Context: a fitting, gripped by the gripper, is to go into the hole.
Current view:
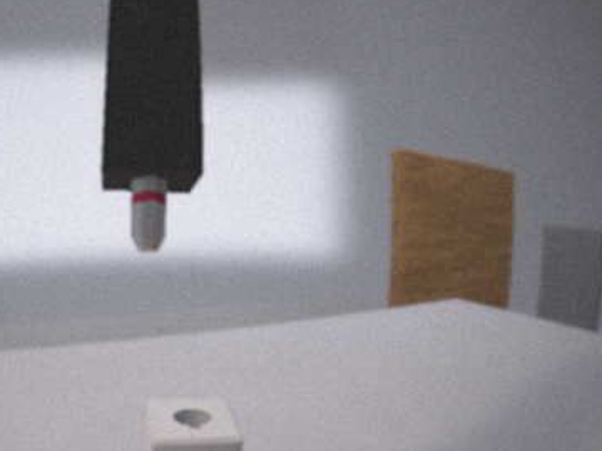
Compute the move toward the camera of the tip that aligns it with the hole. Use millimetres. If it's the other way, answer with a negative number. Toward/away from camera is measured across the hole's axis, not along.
5.0
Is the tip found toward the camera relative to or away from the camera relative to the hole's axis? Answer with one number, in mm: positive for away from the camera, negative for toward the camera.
5.0
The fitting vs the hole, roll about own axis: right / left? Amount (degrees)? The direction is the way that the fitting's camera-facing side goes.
4° right
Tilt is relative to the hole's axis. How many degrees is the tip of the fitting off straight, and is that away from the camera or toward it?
12°, toward the camera
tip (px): [147, 251]
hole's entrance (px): [192, 417]
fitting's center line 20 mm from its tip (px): [150, 82]
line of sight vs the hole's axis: 64°
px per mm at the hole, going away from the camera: 4.1
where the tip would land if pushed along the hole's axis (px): [147, 397]
